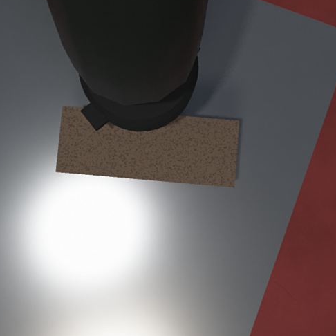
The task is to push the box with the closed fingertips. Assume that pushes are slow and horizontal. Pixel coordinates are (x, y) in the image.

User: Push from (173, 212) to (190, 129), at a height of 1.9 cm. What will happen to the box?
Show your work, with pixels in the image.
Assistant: In the image, it goes mostly up.
The center of mass is at (148, 148).
The push's line passes right of the center of mass.
Pushing up, right of the center of mass, turns it counterclockwise.
Answer: It slides, and turns counterclockwise by about 35° (seen from above).
